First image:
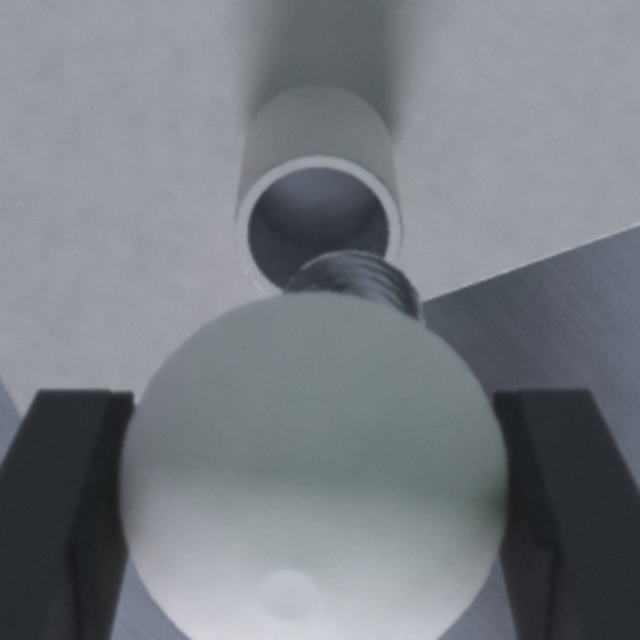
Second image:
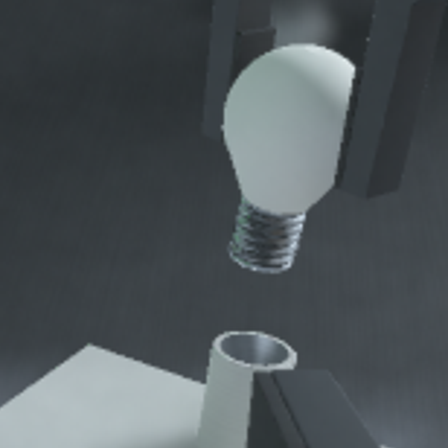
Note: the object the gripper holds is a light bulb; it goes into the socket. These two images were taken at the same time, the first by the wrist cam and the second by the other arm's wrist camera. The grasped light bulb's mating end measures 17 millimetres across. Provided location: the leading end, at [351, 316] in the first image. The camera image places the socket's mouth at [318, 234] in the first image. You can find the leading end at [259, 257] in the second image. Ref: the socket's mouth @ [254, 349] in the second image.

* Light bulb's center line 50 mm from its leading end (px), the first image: [297, 559]
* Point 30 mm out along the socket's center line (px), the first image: [319, 336]
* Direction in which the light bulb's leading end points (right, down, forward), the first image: [0.11, -0.43, 0.90]
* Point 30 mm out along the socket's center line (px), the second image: [274, 244]
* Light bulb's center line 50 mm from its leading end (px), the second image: [310, 71]
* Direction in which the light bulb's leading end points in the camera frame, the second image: [-0.12, 0.83, 0.55]
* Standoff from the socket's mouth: 25 mm
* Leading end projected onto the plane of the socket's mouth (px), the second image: [244, 343]
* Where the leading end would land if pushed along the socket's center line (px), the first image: [347, 233]

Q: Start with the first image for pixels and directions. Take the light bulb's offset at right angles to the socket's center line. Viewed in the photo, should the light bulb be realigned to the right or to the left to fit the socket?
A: Left

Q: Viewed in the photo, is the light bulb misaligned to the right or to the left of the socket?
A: Right

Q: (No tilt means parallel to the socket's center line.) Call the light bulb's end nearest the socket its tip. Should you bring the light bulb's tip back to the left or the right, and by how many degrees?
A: The left, 6.6°

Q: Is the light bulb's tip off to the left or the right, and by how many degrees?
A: The right, 6.6°

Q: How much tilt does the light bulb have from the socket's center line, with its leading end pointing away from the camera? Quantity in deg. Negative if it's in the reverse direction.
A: 1.4

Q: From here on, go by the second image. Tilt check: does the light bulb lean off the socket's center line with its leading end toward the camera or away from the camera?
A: Away

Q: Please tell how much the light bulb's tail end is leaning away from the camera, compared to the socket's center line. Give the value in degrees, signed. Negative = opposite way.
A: -5.1

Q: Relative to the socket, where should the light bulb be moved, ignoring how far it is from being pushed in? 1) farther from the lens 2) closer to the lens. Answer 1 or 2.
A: 2

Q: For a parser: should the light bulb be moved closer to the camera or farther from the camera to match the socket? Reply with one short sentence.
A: It should be moved closer to the camera.
